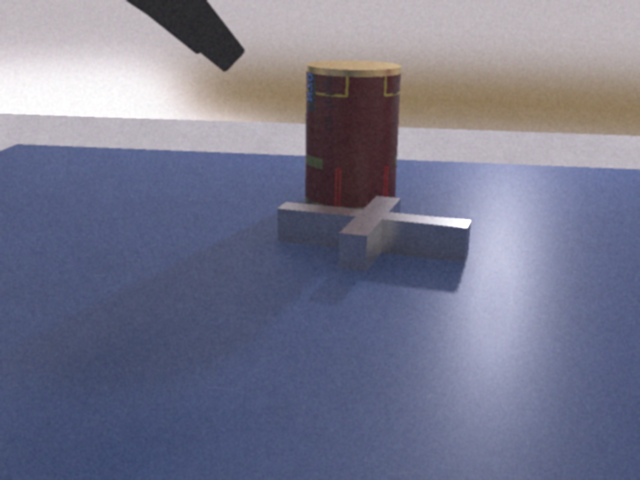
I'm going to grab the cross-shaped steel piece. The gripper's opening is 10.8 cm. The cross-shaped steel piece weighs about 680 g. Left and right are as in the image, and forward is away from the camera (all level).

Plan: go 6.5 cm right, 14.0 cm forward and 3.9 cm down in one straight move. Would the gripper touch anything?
No.
